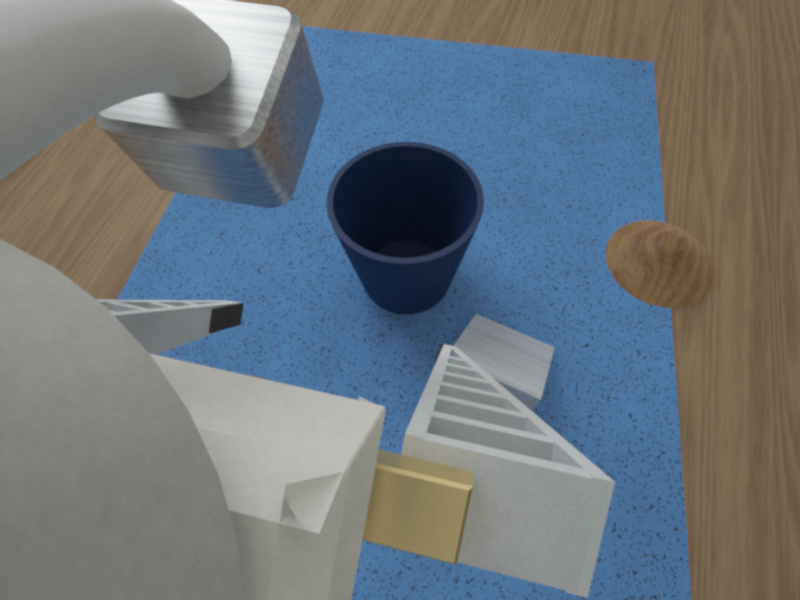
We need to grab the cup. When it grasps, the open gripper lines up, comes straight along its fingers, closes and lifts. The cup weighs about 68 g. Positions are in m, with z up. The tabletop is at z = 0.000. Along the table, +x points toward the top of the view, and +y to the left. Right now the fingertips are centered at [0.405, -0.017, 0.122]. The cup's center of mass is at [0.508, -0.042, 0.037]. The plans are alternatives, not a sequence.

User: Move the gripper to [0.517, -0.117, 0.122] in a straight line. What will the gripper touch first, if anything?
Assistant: Nothing

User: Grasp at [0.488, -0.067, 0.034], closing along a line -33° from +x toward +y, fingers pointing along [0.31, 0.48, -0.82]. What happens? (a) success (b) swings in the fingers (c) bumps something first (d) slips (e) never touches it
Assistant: d
